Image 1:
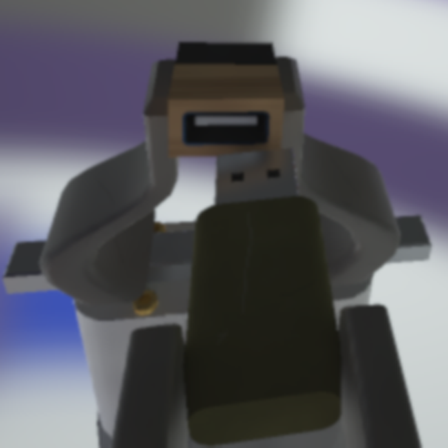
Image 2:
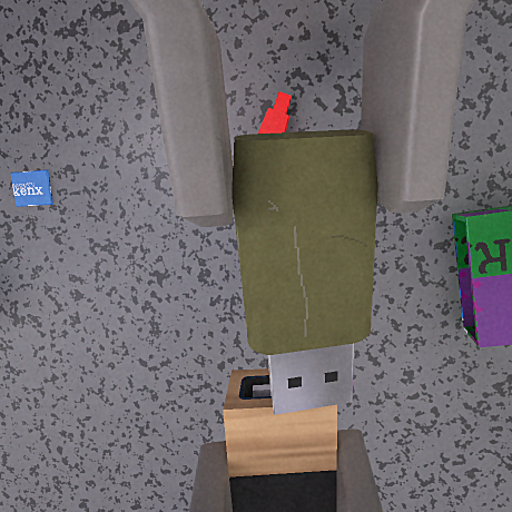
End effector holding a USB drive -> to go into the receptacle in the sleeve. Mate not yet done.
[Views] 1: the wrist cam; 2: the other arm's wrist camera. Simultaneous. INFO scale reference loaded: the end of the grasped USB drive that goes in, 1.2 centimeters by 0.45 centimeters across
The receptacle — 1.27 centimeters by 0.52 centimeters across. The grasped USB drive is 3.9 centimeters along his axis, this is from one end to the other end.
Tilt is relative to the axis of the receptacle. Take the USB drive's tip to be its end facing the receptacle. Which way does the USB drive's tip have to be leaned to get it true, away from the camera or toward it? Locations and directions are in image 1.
Away
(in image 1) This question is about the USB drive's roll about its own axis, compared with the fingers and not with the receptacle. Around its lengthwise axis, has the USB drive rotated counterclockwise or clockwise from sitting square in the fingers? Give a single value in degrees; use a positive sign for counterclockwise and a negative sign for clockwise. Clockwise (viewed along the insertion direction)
2
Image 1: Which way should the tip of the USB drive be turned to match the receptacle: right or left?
Left
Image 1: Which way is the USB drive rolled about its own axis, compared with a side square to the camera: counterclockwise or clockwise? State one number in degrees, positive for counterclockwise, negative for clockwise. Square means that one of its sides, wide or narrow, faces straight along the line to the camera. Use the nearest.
2
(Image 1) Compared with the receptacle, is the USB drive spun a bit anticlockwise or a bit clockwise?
anticlockwise
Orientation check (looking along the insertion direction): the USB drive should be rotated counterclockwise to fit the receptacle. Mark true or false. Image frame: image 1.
False
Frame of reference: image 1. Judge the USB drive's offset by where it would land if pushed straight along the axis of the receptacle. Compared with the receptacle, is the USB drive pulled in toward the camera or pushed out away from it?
Pushed out
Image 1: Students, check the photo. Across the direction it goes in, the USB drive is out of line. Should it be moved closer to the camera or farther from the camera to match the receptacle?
Closer
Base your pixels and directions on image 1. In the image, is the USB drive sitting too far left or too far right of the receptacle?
Right
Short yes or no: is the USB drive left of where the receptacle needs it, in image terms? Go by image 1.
No
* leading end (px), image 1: [255, 161]
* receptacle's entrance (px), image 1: [226, 128]
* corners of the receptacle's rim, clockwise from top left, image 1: [184, 114], [267, 113], [266, 141], [184, 143]
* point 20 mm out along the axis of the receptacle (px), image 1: [227, 209]
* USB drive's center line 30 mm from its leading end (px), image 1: [262, 336]
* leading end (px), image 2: [311, 398]
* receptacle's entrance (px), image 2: [280, 385]
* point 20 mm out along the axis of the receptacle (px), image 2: [276, 273]
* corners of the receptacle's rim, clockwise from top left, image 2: [244, 378], [316, 374], [319, 393], [241, 398]
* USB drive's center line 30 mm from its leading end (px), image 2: [305, 211]
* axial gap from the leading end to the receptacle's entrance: 1.4 mm
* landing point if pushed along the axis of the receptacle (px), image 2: [311, 405]
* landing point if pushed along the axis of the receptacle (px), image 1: [255, 156]
